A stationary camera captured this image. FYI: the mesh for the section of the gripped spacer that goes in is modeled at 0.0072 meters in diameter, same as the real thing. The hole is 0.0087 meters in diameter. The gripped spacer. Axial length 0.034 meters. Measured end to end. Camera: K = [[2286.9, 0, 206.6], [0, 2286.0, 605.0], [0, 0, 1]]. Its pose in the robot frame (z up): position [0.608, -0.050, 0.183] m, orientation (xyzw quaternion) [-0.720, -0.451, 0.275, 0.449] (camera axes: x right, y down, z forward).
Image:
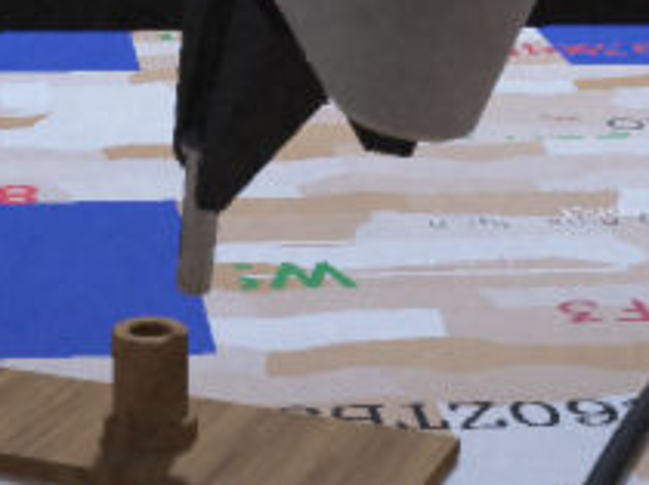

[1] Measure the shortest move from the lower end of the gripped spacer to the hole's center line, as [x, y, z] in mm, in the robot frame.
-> [-1.9, -8.7, 0.0]
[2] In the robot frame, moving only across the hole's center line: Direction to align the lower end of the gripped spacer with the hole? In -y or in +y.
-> -y
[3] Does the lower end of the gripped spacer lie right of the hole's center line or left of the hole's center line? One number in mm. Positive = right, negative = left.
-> 8.7
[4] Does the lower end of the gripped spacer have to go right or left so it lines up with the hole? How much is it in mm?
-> 8.7 mm left
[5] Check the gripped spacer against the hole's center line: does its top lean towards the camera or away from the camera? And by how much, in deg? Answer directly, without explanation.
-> 17.1° towards
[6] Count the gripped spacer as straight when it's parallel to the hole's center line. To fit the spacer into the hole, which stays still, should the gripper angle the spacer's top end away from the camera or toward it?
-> Angle the top end 17.1 degrees away from the camera.
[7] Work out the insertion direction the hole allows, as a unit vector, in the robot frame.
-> [0.00, 0.00, -1.00]
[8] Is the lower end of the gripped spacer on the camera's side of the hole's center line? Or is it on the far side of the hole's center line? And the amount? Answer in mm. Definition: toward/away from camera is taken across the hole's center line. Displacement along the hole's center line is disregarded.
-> 2.0 mm to the far side
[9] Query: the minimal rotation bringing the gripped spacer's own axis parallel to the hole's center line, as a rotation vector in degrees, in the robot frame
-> [-4, -17, 0]
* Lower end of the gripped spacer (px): [193, 285]
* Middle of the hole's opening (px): [150, 329]
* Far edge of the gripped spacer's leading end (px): [193, 275]
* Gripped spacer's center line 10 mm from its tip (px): [197, 244]
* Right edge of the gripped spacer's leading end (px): [211, 286]
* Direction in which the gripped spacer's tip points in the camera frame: [-0.08, 0.72, 0.69]
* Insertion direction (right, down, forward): [-0.01, 0.90, 0.45]
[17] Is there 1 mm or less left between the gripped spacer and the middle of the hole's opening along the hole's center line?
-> No
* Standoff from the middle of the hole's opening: 8.5 mm
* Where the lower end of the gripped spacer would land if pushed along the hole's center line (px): [193, 325]
